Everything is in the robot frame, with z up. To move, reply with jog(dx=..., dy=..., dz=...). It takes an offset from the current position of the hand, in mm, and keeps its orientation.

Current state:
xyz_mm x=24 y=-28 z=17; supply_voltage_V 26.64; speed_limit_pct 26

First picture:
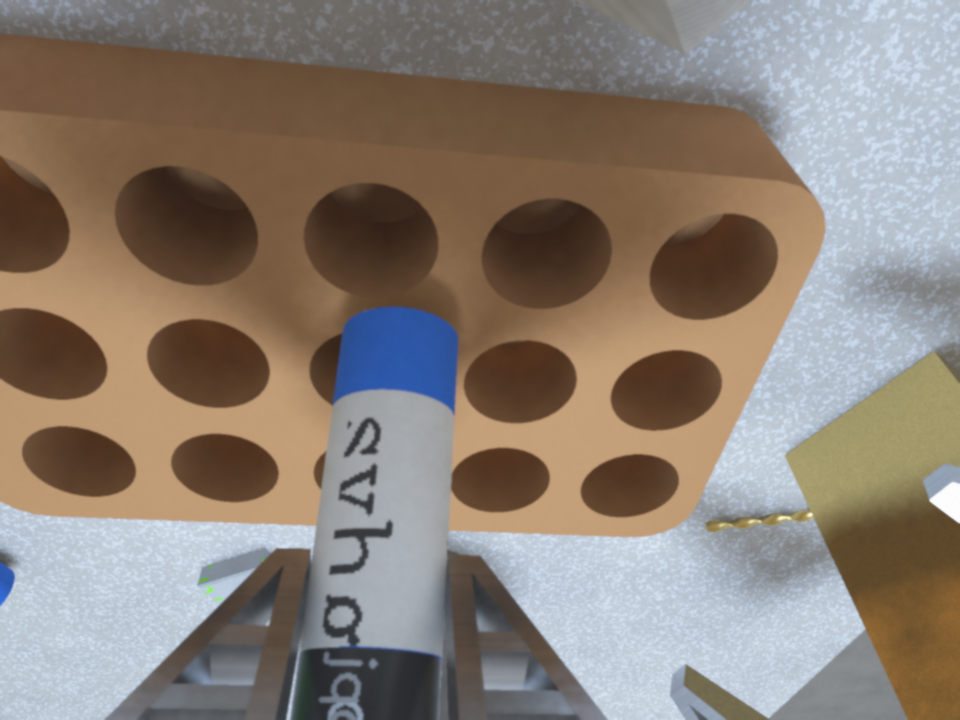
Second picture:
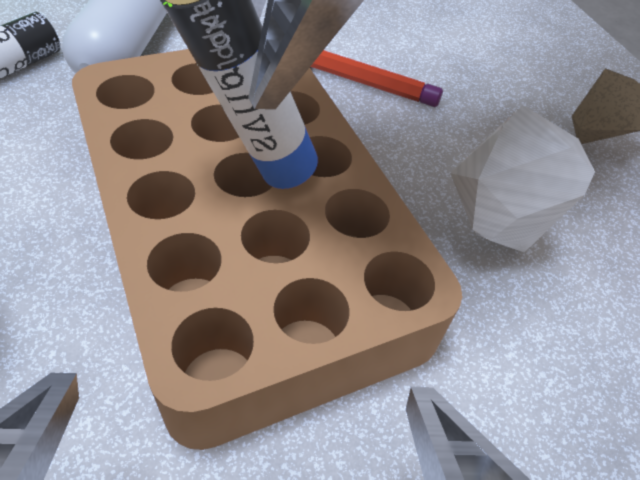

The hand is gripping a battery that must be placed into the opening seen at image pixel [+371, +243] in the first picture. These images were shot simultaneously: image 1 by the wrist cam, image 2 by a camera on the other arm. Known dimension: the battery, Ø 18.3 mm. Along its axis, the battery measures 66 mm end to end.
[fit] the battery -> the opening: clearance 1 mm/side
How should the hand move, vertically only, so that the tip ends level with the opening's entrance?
jog(dx=0, dy=0, dz=-4)
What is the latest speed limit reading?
26%
